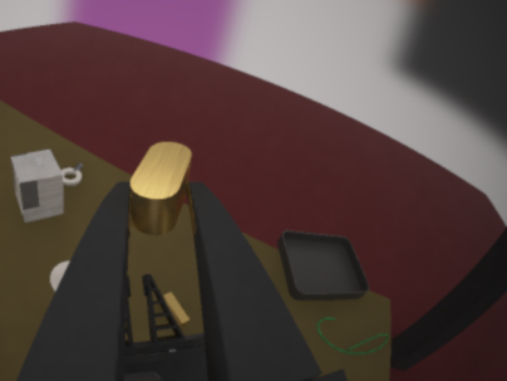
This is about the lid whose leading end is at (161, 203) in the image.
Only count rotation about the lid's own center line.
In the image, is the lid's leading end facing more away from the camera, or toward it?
away

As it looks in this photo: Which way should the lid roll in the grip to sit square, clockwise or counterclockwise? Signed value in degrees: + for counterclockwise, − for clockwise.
19.1
